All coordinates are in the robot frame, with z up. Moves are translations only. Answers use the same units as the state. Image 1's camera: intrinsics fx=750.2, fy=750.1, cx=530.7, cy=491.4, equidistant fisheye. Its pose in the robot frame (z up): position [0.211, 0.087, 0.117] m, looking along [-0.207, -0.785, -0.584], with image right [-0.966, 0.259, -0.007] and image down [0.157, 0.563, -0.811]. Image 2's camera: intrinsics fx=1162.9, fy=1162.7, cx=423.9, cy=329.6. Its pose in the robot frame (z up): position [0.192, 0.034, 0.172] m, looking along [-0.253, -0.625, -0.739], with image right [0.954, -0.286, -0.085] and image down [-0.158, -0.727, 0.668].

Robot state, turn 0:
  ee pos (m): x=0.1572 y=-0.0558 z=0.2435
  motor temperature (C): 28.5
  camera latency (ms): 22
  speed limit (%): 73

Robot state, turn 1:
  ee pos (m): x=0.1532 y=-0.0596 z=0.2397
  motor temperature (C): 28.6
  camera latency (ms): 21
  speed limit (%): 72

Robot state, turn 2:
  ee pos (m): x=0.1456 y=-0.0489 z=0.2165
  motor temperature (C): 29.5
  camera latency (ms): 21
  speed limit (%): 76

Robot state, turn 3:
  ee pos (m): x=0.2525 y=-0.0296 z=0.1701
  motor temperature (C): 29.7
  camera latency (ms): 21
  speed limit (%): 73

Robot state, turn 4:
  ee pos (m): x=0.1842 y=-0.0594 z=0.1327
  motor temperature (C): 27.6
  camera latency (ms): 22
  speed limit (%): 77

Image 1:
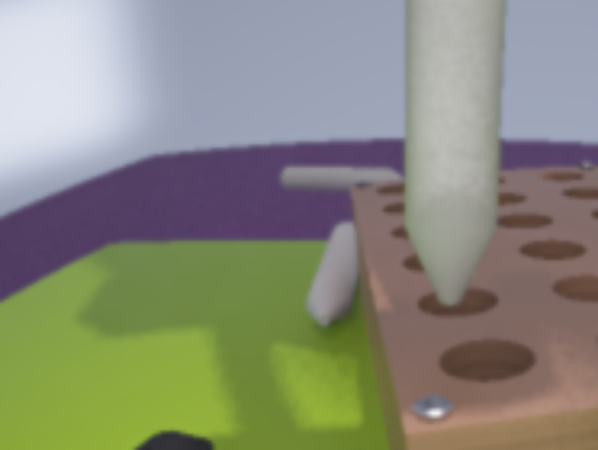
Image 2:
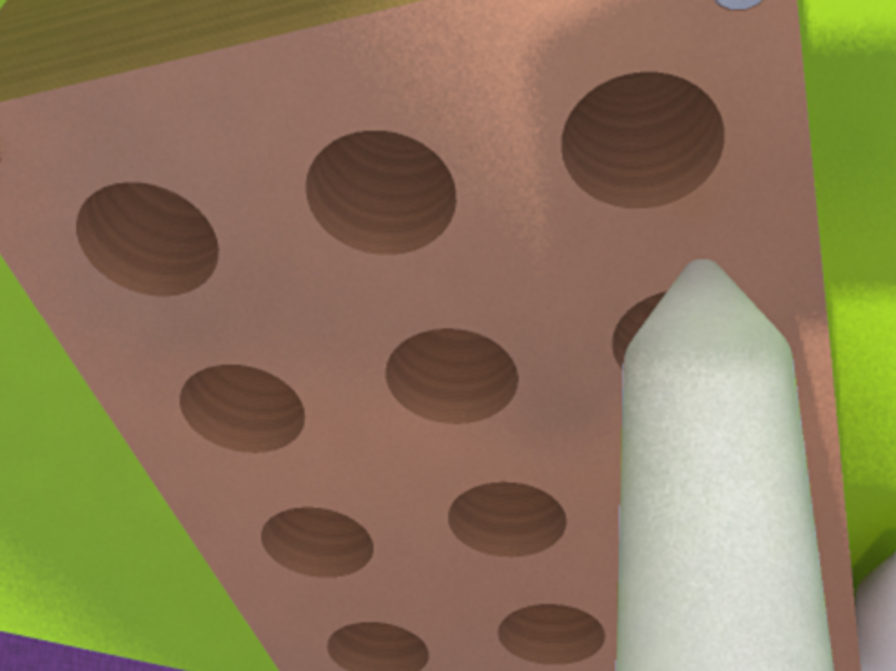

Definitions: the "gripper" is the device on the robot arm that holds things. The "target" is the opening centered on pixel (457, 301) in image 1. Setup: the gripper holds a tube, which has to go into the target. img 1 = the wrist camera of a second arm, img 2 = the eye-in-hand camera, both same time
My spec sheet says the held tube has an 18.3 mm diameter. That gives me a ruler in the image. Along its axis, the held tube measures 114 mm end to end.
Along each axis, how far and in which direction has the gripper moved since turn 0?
x=0.0270 y=-0.0036 z=-0.1108

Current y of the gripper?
-0.0594 m
